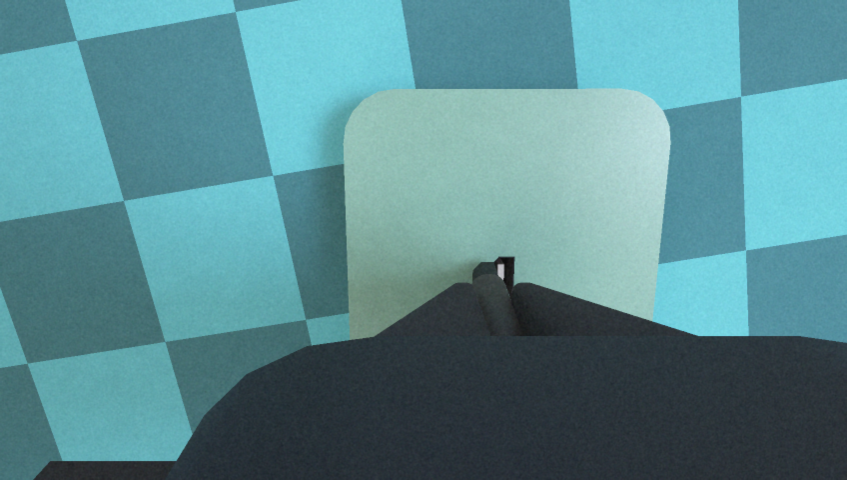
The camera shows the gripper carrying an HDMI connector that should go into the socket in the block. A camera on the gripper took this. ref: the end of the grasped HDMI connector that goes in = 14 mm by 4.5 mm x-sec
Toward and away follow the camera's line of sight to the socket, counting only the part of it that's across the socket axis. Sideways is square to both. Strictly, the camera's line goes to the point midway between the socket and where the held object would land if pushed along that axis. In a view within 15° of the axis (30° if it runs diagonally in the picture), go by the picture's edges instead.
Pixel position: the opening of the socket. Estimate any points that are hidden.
(500, 289)
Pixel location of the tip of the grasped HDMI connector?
(482, 290)
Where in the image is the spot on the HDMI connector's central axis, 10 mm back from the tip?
(487, 311)
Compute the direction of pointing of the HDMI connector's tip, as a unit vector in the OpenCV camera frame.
[0.00, -0.34, 0.94]
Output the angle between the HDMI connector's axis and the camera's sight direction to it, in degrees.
26.4
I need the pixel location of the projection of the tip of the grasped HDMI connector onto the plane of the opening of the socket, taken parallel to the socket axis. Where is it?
(481, 289)
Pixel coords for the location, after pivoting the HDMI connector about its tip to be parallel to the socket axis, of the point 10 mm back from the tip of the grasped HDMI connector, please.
(487, 305)
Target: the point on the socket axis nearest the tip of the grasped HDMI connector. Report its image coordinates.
(501, 290)
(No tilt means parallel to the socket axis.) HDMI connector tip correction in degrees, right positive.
-2.9
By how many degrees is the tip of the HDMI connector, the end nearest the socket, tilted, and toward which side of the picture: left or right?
2.9° to the right
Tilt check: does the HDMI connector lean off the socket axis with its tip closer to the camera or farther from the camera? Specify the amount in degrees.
7.1 deg closer
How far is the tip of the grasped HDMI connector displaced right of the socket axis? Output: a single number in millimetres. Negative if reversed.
-4.0
